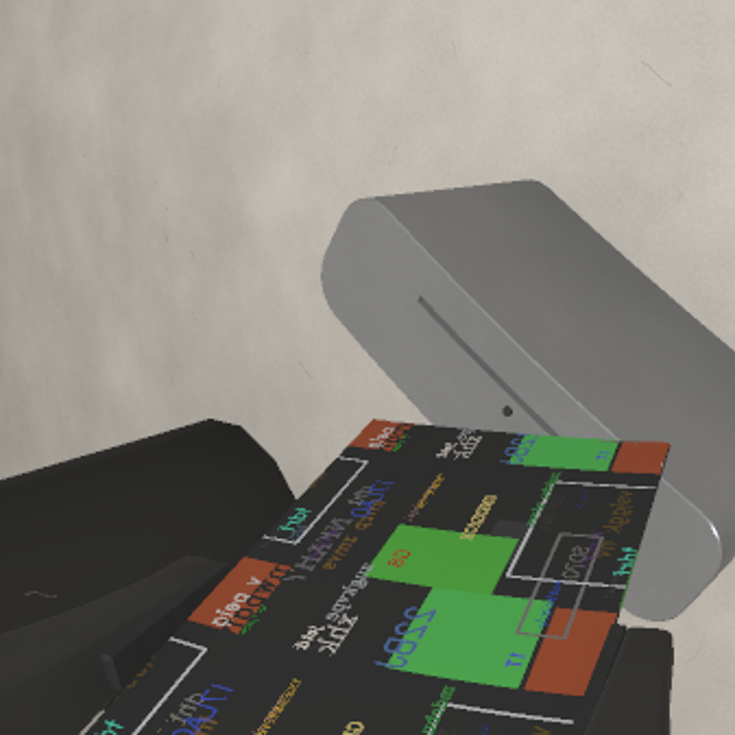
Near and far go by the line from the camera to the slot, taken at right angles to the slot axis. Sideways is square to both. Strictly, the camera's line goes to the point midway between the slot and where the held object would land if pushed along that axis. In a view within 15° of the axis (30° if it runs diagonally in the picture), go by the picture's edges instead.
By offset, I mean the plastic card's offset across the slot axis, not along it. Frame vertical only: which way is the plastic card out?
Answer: Toward the bottom
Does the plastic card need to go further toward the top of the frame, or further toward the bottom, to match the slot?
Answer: Further toward the top
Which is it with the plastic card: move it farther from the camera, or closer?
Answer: Move it farther from the camera, 2.9 mm.
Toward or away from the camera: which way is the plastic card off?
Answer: Toward the camera
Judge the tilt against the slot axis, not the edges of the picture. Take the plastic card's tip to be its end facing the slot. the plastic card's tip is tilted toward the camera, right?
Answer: no
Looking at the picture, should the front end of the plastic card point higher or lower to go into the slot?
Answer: lower
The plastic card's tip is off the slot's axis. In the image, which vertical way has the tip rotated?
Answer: Up
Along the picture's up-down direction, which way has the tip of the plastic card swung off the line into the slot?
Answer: Upward
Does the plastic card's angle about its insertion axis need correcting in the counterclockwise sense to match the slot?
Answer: No.
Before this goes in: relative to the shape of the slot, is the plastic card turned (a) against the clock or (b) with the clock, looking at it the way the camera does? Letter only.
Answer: a
